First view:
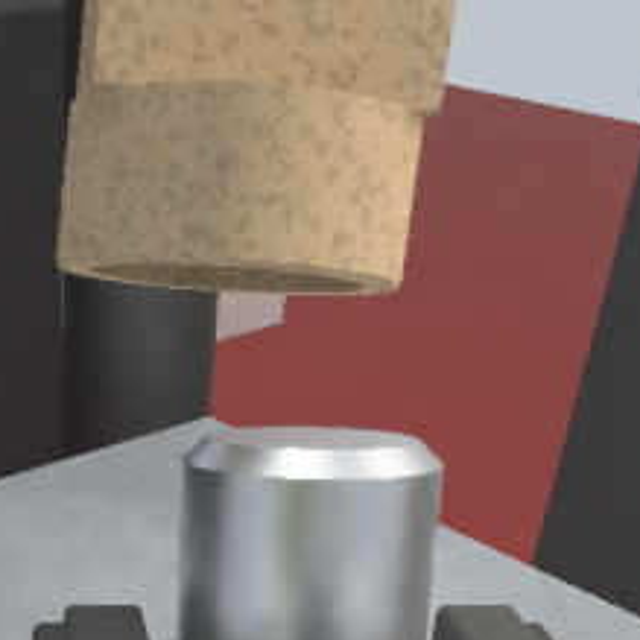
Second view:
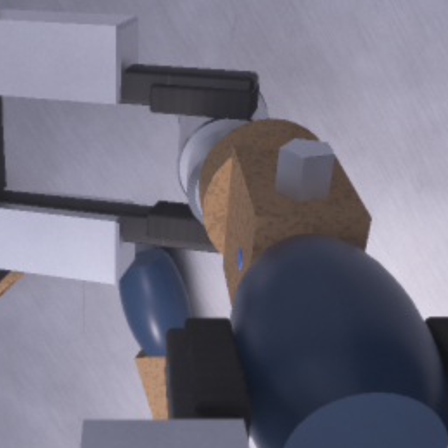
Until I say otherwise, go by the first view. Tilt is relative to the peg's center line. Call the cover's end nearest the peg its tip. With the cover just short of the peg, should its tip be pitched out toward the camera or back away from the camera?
Back away from the camera
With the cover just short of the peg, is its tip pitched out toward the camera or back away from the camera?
Out toward the camera
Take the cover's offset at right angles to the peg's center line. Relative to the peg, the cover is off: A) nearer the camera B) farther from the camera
B
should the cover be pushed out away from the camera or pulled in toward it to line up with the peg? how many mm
pulled in toward the camera, 4.4 mm
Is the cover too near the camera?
No
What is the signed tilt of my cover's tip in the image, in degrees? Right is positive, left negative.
-3°
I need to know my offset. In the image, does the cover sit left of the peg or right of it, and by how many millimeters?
Left of it, 8.2 mm
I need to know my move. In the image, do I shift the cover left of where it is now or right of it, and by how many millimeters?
Right of it, 8.2 mm
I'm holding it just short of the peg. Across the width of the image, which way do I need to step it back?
To the right.
